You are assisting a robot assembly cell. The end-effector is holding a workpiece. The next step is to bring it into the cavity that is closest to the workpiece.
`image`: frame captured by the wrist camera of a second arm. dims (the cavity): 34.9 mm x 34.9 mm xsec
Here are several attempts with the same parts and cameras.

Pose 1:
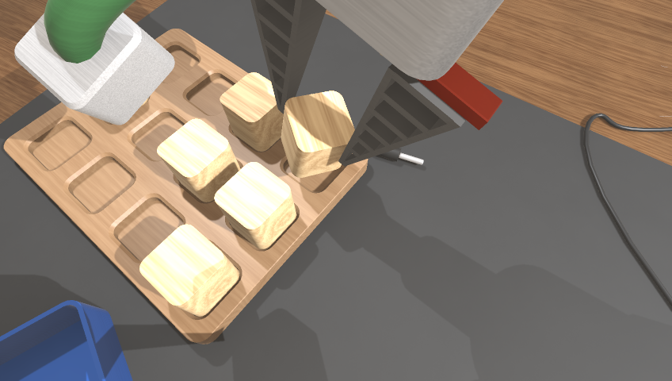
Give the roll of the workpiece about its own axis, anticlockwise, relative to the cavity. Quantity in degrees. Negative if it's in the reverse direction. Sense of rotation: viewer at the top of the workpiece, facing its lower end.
-32
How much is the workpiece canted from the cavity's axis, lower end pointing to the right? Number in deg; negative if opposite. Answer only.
-10
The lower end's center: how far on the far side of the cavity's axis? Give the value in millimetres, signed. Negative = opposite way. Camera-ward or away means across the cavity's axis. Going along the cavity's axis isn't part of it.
-2.1
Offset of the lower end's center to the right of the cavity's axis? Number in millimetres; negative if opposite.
-0.9
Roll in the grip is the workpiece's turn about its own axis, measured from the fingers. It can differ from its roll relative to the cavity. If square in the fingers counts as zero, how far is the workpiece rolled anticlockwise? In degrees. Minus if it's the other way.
-32
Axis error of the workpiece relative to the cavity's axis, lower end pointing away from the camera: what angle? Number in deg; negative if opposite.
10
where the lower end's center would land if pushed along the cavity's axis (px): (313,165)
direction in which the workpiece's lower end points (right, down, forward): [-0.20, 0.32, 0.93]

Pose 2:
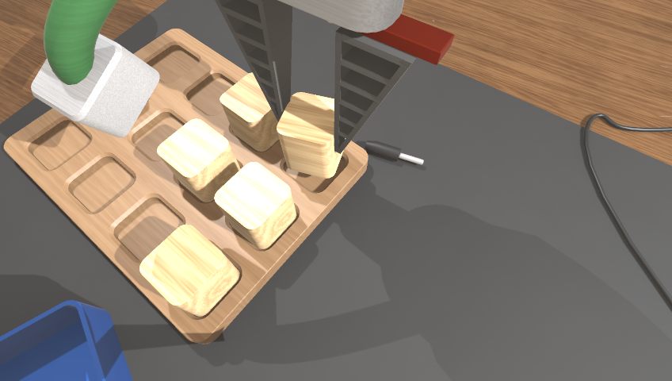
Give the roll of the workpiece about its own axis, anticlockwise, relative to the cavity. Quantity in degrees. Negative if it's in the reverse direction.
22
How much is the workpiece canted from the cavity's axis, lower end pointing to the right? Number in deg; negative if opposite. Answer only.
2
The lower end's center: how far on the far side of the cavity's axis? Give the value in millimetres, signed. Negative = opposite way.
2.0
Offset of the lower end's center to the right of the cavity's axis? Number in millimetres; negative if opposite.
2.0
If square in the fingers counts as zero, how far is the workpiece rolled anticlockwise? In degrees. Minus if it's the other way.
14
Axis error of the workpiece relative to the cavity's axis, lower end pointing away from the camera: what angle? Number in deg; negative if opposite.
-2
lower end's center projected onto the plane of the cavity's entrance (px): (316,159)
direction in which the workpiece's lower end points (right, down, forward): [0.04, 0.48, 0.87]

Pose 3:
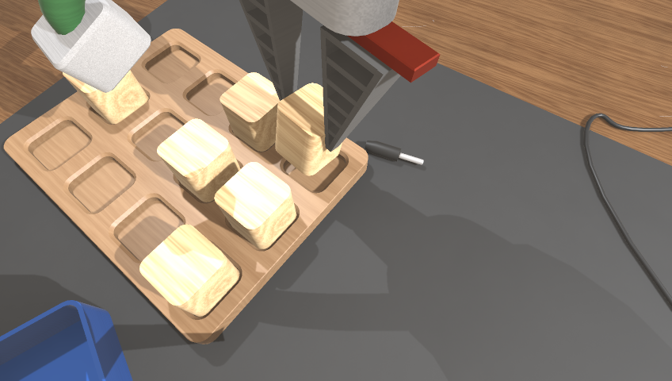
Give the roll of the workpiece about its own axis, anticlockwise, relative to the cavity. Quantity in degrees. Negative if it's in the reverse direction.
-3
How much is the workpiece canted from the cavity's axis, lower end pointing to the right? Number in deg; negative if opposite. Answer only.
-11
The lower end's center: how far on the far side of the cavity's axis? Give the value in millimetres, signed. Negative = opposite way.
3.4
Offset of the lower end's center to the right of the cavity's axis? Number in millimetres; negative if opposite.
-3.3
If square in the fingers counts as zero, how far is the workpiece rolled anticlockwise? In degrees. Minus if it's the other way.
6
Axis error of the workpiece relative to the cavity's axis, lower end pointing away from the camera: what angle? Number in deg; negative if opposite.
-4
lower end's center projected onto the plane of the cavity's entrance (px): (309,158)
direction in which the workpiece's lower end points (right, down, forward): [-0.17, 0.53, 0.83]

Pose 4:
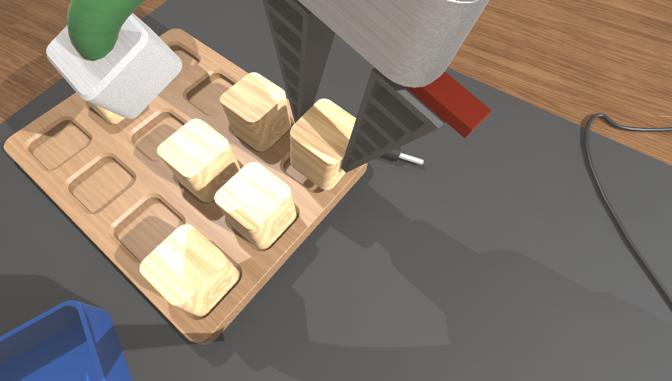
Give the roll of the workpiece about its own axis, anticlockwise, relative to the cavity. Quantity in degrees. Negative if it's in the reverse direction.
2
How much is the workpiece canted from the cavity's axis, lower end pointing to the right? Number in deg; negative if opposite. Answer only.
-6
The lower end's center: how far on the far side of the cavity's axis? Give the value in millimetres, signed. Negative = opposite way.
-5.0
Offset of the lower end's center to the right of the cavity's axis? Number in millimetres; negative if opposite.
6.1
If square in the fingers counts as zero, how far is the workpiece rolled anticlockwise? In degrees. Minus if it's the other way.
9
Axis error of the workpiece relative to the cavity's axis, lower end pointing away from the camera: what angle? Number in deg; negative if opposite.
6
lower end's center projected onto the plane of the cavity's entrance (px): (323,167)
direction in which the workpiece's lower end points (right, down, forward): [-0.11, 0.38, 0.92]

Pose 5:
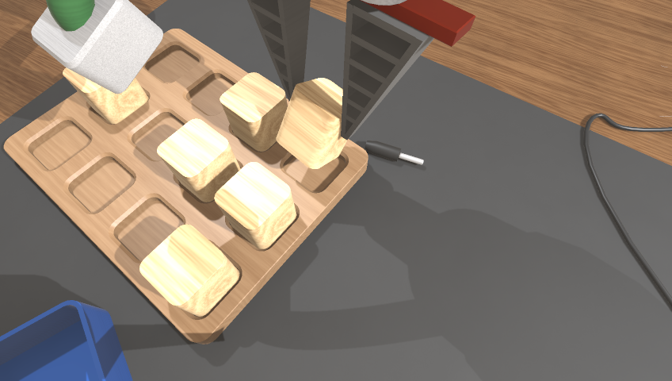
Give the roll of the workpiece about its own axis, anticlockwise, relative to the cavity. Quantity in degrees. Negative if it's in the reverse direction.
0
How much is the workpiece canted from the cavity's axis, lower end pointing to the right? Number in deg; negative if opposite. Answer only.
-25
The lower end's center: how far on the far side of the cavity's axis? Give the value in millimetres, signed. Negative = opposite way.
-0.8
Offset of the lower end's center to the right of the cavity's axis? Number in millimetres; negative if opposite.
-2.5
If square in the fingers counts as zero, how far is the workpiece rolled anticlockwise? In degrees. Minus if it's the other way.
2
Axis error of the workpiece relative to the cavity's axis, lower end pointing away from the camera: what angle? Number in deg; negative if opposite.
-17
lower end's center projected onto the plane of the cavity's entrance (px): (310,163)
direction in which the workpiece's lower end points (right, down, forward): [-0.39, 0.68, 0.62]

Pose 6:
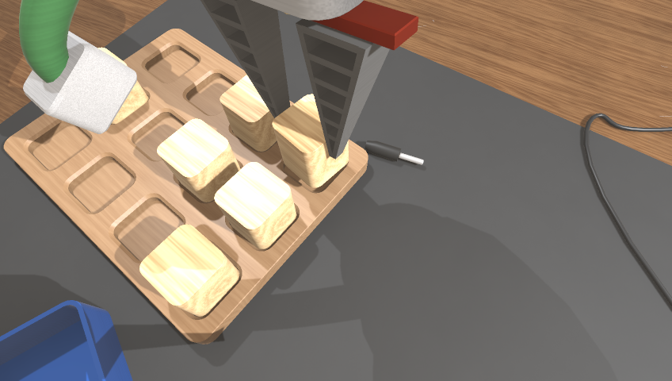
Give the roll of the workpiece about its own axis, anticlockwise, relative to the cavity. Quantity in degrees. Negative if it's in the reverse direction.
-6
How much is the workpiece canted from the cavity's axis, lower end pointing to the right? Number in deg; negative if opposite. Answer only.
2
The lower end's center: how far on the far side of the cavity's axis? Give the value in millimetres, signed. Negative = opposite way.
-5.1
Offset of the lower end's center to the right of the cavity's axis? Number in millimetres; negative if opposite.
1.3
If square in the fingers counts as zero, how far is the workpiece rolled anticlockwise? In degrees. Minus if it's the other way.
-6
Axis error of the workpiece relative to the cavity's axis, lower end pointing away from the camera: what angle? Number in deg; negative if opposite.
-3
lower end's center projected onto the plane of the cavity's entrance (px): (316,168)
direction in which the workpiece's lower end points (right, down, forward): [0.05, 0.50, 0.87]

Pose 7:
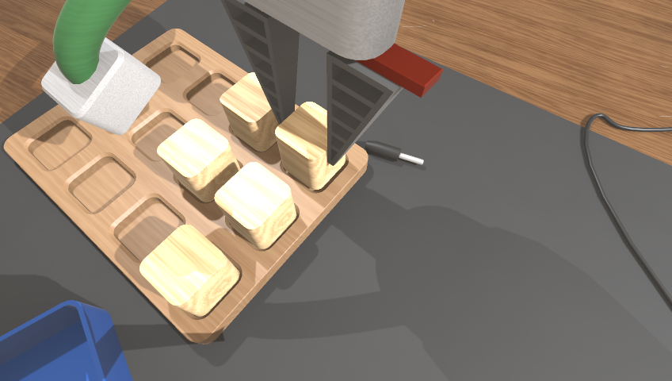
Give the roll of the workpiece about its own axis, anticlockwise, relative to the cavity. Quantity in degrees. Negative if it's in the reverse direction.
0
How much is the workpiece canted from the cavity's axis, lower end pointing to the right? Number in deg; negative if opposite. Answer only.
0
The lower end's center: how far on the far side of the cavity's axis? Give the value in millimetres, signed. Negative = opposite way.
0.0
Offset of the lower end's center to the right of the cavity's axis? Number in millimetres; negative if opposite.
0.0
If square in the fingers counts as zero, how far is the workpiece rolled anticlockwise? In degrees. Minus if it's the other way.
0
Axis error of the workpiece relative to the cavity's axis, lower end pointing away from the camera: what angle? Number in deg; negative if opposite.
0
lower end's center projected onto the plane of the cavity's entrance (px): (314,162)
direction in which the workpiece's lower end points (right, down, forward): [0.00, 0.46, 0.89]

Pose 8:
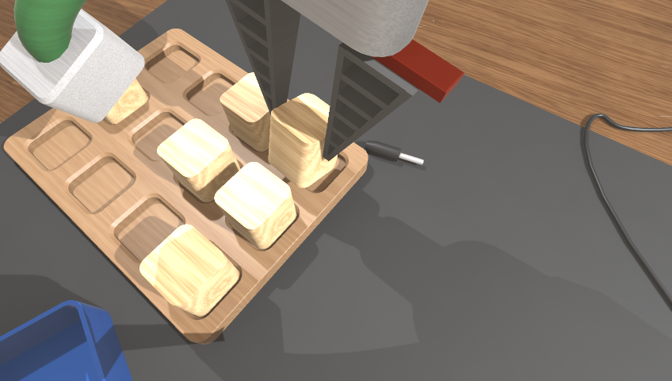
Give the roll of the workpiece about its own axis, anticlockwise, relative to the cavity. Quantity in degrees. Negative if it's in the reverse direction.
-3
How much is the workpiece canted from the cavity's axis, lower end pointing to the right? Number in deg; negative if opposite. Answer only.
-12
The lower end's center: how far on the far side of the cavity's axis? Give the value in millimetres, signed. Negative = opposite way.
-7.8
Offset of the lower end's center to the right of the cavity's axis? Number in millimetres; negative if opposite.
-8.1
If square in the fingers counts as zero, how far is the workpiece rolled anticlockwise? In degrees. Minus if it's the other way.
-5
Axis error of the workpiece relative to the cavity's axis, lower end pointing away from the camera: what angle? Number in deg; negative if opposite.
-10
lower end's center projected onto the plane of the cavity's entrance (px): (304,173)
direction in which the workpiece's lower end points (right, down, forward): [-0.18, 0.62, 0.77]
